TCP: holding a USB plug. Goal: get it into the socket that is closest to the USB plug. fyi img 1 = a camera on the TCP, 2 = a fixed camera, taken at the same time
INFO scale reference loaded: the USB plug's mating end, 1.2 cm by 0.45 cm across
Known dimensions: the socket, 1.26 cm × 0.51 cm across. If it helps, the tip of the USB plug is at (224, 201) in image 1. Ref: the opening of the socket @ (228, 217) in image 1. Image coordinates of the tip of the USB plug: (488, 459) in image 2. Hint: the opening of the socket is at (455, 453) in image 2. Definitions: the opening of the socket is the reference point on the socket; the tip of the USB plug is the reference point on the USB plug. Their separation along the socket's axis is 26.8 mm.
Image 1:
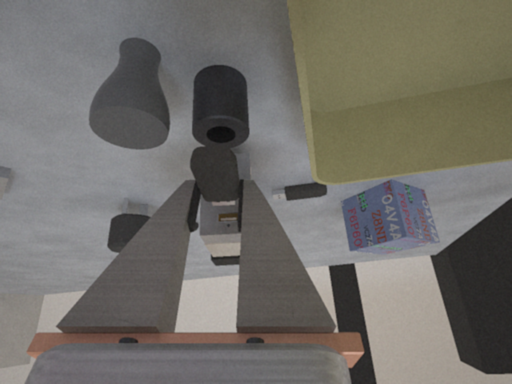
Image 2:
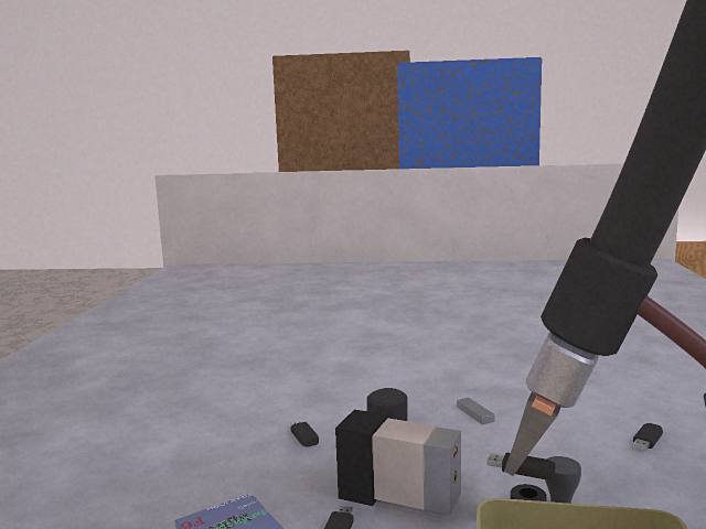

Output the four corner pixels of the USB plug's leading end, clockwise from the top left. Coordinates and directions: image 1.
(213, 198), (235, 197), (235, 204), (213, 206)
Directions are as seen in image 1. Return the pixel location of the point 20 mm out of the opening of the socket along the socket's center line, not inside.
(225, 206)
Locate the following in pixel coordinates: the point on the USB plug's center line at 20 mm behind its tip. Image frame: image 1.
(219, 186)
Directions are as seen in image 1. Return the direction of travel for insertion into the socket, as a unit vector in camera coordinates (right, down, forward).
[0.00, 0.39, 0.92]
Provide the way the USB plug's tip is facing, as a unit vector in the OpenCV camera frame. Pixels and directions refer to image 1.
[0.00, 0.39, 0.92]
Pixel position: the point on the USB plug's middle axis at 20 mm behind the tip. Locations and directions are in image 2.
(514, 463)
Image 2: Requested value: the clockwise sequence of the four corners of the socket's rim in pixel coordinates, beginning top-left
(457, 446), (457, 452), (453, 459), (453, 453)
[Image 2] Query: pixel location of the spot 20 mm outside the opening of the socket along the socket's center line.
(480, 457)
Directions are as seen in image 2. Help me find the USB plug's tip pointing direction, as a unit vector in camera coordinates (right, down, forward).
[-0.91, -0.06, 0.40]
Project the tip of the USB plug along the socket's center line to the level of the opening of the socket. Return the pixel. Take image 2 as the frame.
(455, 453)
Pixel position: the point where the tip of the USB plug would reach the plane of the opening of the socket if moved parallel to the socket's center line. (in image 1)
(228, 217)
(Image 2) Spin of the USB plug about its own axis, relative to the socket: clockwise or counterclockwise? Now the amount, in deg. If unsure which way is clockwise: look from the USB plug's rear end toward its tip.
0 degrees
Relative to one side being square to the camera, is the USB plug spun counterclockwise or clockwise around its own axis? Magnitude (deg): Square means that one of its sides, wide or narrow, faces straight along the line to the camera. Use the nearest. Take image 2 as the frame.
Can't tell exactly from this view: probably between 22 degrees counterclockwise and 55 degrees counterclockwise. A closer look or another angle would help.
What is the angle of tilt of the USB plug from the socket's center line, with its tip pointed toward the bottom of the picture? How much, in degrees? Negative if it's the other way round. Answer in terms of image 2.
0
